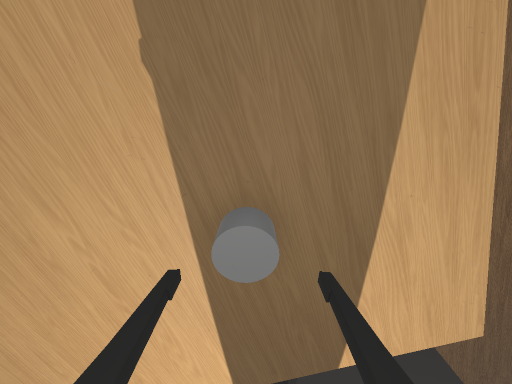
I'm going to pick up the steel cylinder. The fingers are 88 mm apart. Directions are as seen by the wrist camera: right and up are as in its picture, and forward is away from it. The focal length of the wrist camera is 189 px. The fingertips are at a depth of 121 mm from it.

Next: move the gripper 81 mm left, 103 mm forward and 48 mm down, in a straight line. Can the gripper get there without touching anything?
No.
